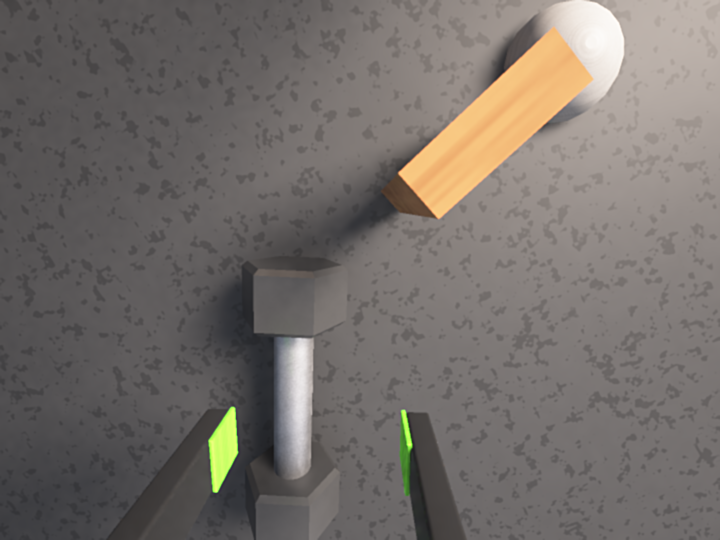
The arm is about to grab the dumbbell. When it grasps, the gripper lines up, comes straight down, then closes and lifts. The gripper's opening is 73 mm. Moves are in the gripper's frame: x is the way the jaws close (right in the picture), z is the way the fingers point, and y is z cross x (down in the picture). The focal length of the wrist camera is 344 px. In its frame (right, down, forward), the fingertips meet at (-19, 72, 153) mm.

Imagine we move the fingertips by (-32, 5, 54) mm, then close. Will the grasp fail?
Yes.

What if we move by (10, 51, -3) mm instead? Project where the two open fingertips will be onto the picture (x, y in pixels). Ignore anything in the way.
(261, 534) and (419, 537)

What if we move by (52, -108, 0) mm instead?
(354, 180) and (544, 181)

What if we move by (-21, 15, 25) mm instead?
(215, 423) and (353, 425)

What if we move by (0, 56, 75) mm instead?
(281, 433) and (386, 435)

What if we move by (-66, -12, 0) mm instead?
(87, 403) and (251, 405)

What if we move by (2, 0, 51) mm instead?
(270, 375) and (394, 377)

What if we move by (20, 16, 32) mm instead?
(295, 420) and (430, 423)
